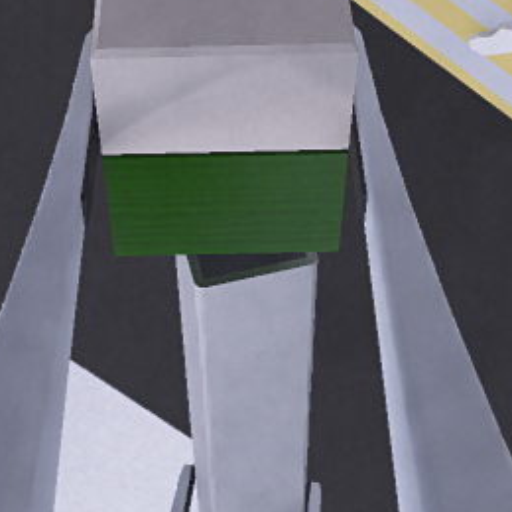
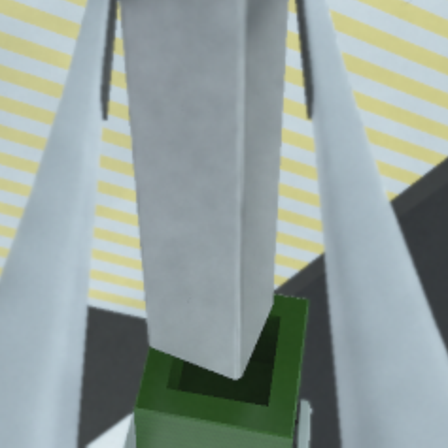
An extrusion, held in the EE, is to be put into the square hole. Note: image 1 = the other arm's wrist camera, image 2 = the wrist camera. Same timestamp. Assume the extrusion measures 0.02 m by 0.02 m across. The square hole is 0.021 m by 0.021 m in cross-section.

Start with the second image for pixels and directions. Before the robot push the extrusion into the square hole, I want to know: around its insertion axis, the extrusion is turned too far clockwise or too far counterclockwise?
Too far clockwise
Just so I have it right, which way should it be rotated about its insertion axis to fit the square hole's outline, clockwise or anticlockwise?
Anticlockwise
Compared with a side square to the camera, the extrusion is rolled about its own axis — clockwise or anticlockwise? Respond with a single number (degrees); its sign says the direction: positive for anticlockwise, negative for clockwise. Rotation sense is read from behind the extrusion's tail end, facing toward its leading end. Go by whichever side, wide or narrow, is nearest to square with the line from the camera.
-23
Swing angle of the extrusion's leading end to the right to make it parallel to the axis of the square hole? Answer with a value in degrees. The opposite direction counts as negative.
-1
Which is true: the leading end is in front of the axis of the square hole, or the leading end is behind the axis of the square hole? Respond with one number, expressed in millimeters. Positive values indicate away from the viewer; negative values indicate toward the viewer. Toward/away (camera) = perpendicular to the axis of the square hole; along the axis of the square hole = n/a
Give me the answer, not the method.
-0.7
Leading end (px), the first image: (242, 227)
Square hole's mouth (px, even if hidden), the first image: (224, 172)
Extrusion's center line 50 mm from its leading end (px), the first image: (245, 392)
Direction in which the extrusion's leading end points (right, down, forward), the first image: [-0.04, -0.73, -0.68]
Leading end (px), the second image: (211, 321)
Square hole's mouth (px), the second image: (225, 351)
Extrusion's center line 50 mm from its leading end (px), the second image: (209, 160)
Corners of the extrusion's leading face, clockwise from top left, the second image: (186, 267), (275, 299), (239, 381), (146, 345)
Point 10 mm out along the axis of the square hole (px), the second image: (225, 325)
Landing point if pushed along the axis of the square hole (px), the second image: (211, 353)
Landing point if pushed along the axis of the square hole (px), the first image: (242, 177)
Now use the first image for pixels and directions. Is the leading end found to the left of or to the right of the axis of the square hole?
Right
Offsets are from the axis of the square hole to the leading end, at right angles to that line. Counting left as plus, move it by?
2.8 mm
